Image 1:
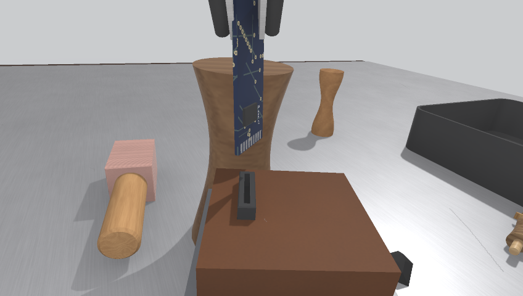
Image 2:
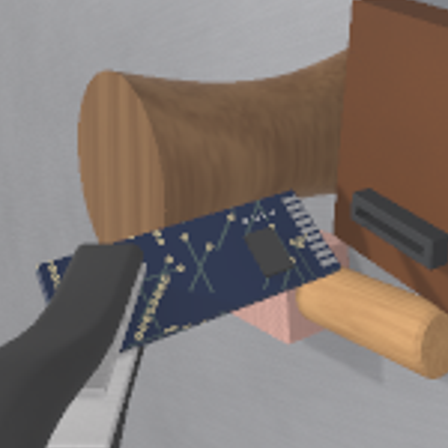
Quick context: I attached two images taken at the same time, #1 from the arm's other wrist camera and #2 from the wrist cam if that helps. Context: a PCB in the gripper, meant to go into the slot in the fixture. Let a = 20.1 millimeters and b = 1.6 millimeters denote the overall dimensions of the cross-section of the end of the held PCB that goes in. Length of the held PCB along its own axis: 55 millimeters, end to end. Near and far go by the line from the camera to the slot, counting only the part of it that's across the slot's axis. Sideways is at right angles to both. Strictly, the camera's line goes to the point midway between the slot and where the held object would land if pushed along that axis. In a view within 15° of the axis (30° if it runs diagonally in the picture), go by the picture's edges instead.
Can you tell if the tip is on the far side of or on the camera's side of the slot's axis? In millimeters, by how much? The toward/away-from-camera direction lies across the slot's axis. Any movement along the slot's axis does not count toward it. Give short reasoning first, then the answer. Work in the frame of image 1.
Image 1: tip at (249, 146), slot at (247, 187)
Image 2: tip at (315, 228), slot at (388, 229)
Let g be the gap along the axis, d the offset away from image 1's camera, and s the offset to the right in image 1
s ≈ 0.1 mm
In image 1 it looks 15.5 mm out along the axis: 0.85 g + 0.53 d = 15.5
In image 2 it looks -4.8 mm across the axis (down is positive): -0.62 d - 0.79 s = -4.8
Solving: g = 13.5 mm, d = 7.6 mm
=> 7.6 mm to the far side
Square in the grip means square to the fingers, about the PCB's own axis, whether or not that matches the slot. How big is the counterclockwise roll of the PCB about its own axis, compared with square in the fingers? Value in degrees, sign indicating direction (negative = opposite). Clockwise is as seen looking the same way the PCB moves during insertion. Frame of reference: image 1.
-27
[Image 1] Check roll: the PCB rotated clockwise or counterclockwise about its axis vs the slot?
clockwise
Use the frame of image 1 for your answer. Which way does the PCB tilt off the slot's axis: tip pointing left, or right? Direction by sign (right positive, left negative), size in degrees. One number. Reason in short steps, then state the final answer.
Tip at (249, 146)
30 mm back along its center line: (249, 64)
If it were straight, that would be at (253, 65)
The difference has a component of 4.5 px left
At about 2.95 px/mm, that's 4.5 / 2.95 = 1.5 mm
Its tail end leans asin(1.5 / 30) = 3° that way, so its tip points right
=> +3
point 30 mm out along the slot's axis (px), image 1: (251, 110)
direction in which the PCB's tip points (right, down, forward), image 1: [-0.01, 0.92, 0.39]
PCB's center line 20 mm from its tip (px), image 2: (232, 256)
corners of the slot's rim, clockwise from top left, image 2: (356, 205), (423, 247), (422, 256), (355, 214)
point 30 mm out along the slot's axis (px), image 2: (272, 268)
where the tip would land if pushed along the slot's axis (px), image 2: (364, 213)
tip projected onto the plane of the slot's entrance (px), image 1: (247, 177)
